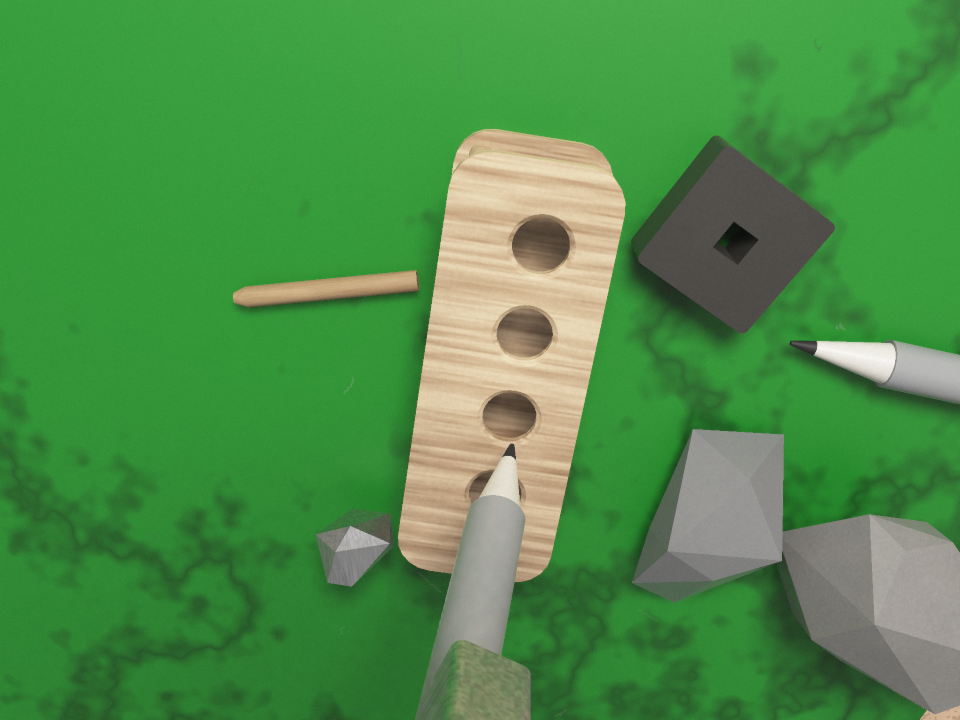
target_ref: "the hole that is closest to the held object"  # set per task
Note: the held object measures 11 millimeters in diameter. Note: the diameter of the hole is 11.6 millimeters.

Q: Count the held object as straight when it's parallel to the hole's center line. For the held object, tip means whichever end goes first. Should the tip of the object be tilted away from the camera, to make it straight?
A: Yes
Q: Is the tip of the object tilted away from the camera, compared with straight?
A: No
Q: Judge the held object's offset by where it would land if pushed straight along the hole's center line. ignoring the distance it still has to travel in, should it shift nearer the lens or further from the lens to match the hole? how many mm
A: nearer the lens, 2 mm
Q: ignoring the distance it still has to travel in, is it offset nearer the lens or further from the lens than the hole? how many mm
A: further from the lens, 2 mm
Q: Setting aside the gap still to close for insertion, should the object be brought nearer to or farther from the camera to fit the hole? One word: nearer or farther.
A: nearer
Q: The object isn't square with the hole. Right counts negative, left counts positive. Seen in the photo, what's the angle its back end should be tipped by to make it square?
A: -8°
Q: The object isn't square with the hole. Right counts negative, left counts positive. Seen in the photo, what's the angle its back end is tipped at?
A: 8°
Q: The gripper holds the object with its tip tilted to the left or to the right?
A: The tip is tilted to the right.
